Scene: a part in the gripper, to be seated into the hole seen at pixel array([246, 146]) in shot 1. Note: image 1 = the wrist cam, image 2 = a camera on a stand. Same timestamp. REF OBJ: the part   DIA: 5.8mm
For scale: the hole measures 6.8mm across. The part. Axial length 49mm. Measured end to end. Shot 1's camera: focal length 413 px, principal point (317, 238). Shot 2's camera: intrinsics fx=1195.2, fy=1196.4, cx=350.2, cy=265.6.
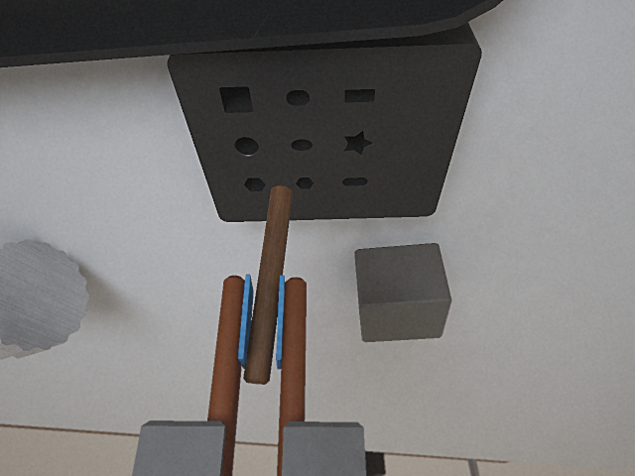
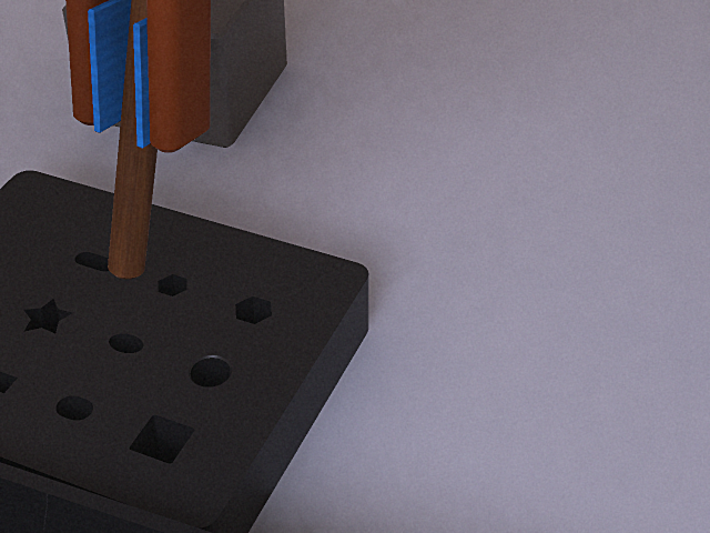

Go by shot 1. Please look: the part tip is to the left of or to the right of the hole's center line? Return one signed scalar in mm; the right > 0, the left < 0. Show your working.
Leading end at (282, 189), hole at (246, 146)
Gap along the axis ≈ 20.8 mm
Pushed straight in, it lands at (285, 138)
Its miss has a component of 37.5 px to the right
Scale that way ≈ 3.37 px/mm
Offset = 37.5 / 3.37 = 11.1 mm
Final answer: 11.1
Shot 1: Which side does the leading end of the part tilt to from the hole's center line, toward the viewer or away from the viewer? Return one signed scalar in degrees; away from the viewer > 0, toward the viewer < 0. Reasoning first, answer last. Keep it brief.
Leading end at (282, 189)
30 mm back along its center line: (267, 298)
If it were straight, that would be at (276, 286)
The difference has a component of 16.6 px away from the viewer
At about 2.19 px/mm, that's 16.6 / 2.19 = 7.6 mm
Its back end leans asin(7.6 / 30) = 15° that way, so its leading end points toward the viewer
Final answer: -15
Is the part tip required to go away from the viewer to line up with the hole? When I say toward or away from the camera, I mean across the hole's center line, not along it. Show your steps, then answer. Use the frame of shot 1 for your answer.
Shot 1: leading end at (282, 189), hole at (246, 146)
Shot 2: leading end at (125, 272), hole at (210, 370)
Let g be the gap along the axis, d the offset away from shot 1's camera, and s the offset to the right in shot 1
s ≈ 11.1 mm
In shot 1 it looks 9.2 mm out along the axis: 0.65 g + 0.75 d - 0.05 s = 9.2
In shot 2 it looks -11.4 mm across the axis (right is positive): 0.72 d - 0.7 s = -11.4
Solving: g = 20.8 mm, d = -5.0 mm
Final answer: Yes
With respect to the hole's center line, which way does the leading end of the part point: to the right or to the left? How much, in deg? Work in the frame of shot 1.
Right, 3°
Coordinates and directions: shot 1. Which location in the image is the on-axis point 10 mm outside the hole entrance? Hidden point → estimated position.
(243, 169)
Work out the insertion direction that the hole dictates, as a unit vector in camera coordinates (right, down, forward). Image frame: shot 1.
[-0.01, -0.79, 0.61]
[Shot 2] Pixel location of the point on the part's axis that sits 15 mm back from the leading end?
(133, 190)
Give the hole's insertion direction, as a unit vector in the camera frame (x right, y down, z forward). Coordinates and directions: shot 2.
[0.01, 0.74, 0.67]
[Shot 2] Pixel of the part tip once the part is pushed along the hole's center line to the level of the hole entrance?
(141, 361)
